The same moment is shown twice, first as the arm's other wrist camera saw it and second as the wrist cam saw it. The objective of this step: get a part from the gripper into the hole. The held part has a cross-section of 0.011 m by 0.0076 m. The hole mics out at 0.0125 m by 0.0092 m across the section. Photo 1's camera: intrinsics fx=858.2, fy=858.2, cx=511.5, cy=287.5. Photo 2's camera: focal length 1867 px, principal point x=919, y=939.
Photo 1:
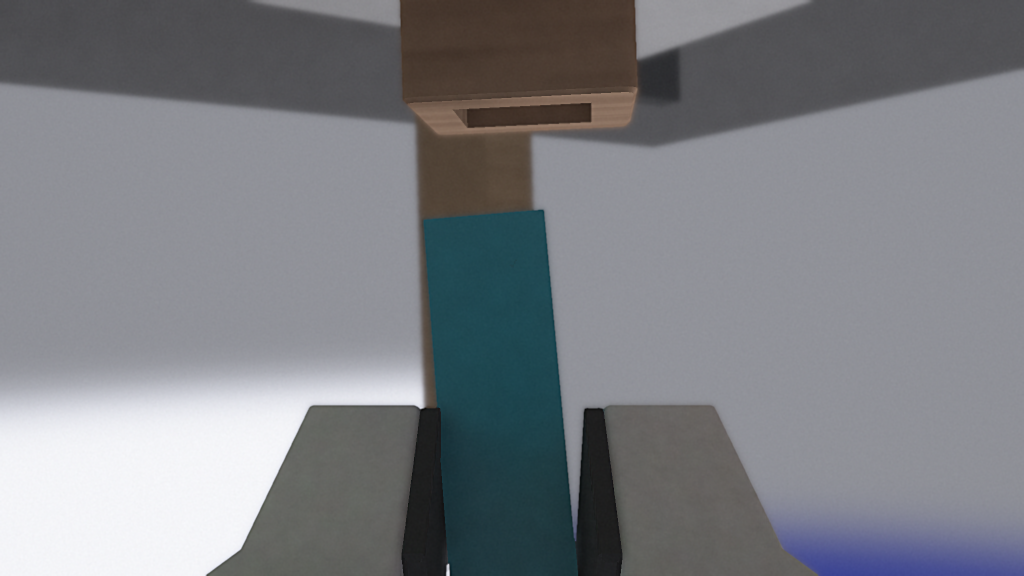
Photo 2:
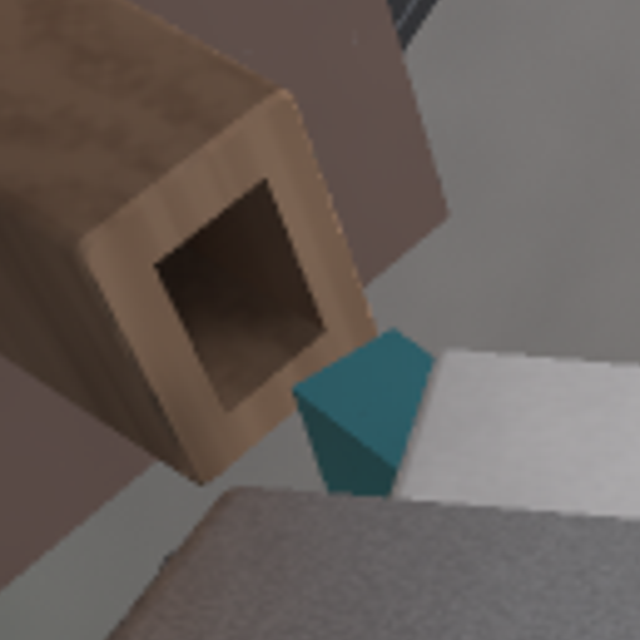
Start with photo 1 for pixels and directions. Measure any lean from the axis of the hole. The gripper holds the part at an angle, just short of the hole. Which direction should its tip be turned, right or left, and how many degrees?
Right, 3 degrees
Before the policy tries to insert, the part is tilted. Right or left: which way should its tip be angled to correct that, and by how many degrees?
Right, 3 degrees
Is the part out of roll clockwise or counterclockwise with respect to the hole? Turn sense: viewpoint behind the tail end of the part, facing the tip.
clockwise
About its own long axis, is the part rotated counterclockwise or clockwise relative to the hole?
clockwise
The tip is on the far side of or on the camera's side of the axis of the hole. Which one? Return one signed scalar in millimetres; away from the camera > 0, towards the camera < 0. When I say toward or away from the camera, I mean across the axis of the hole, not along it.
-1
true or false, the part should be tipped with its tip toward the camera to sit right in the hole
true
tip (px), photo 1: x=485, y=222
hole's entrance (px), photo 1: x=525, y=116
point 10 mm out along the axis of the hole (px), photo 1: x=528, y=221
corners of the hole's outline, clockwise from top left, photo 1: x=452, y=109, x=591, y=102, x=591, y=122, x=467, y=128
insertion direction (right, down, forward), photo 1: [-0.03, -1.00, 0.00]
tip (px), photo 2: x=365, y=428
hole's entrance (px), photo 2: x=245, y=300
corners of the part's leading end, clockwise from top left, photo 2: x=290, y=387, x=393, y=327, x=431, y=465, x=338, y=523
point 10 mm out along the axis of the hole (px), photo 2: x=359, y=370
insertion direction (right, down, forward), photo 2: [-0.80, -0.53, 0.28]
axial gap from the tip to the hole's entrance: 10 mm
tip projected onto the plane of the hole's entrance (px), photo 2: x=253, y=358
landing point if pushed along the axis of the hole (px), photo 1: x=482, y=115
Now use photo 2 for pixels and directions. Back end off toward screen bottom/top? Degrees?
Toward screen bottom, 4°
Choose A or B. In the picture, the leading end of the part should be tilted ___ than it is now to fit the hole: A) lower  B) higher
A
